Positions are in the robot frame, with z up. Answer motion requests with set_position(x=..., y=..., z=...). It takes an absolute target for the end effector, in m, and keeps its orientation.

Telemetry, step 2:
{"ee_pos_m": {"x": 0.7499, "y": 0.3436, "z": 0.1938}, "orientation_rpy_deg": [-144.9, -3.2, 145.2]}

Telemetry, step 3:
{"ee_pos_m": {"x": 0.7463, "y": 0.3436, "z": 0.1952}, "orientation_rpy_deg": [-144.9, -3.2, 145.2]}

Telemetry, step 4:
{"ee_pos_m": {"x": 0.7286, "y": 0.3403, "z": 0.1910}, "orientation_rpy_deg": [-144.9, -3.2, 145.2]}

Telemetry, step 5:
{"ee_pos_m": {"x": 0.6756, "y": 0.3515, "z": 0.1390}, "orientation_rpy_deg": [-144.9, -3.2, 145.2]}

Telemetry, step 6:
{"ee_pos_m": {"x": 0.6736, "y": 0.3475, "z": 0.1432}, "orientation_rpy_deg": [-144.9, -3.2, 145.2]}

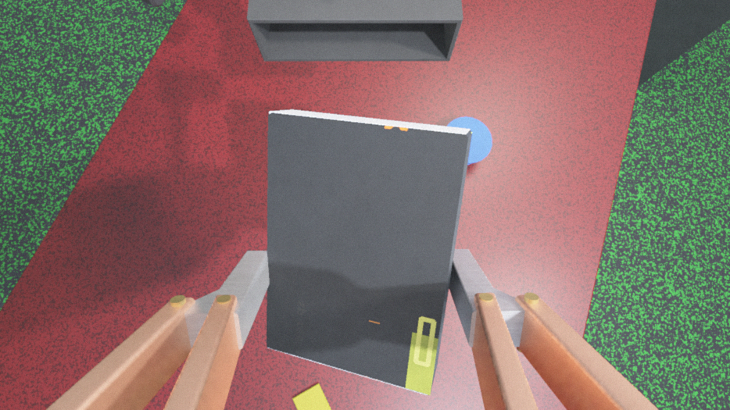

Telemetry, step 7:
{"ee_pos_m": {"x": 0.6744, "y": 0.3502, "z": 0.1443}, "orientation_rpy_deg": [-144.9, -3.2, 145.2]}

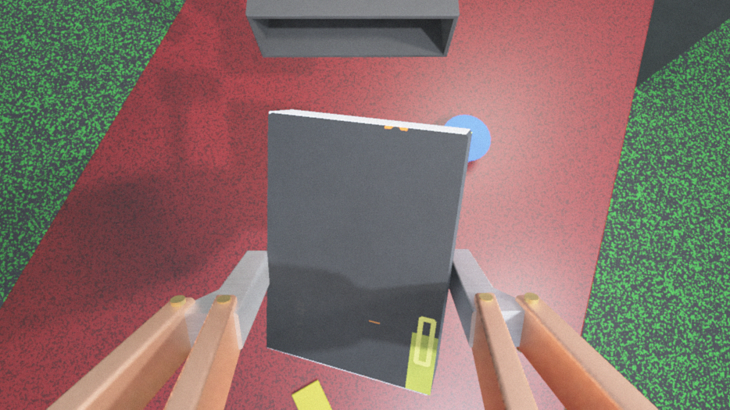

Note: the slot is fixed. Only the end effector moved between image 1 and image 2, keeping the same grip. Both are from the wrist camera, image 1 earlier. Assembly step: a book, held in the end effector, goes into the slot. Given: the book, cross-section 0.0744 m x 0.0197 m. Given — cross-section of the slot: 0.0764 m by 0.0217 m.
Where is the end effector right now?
{"x": 0.6744, "y": 0.3502, "z": 0.1443}
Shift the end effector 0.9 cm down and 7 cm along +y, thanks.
set_position(x=0.6744, y=0.4202, z=0.1353)
